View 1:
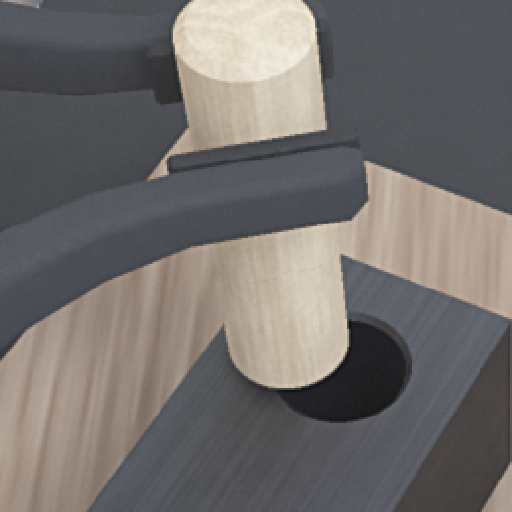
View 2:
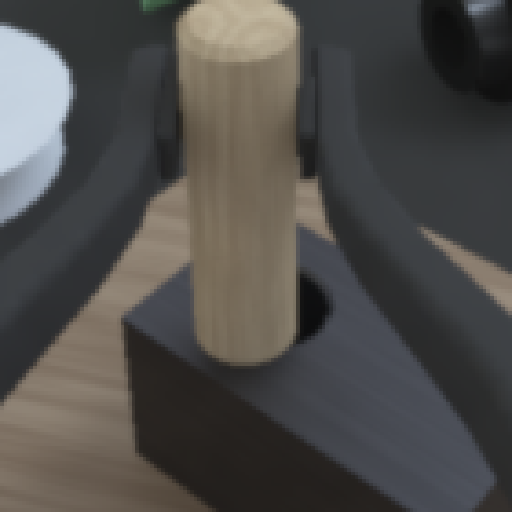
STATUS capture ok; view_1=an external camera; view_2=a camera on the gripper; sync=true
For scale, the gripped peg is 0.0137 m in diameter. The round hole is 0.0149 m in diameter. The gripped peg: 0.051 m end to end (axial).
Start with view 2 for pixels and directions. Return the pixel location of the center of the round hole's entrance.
(275, 303)

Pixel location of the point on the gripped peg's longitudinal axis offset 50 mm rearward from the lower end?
(237, 25)

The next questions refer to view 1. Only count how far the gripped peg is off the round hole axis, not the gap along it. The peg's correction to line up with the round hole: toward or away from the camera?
Toward

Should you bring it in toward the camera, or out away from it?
In toward the camera

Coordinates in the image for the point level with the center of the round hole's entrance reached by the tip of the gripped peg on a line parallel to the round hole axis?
(289, 348)

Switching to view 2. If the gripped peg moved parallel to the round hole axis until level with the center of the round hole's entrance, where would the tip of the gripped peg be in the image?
(246, 332)

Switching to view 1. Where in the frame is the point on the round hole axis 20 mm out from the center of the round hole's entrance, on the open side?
(329, 253)

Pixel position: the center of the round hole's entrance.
(341, 366)

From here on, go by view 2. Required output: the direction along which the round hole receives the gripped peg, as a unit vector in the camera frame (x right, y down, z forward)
[0.00, 0.83, 0.56]

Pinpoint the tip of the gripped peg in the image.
(246, 331)

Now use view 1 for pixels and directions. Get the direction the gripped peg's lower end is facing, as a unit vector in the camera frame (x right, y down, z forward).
[-0.03, 0.58, 0.81]

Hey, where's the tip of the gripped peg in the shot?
(289, 347)

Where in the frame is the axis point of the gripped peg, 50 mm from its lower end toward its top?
(244, 29)

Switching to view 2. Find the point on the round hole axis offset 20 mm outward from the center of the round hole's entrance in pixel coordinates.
(274, 194)

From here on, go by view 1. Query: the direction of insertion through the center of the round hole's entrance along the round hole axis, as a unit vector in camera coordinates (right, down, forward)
[-0.03, 0.58, 0.81]
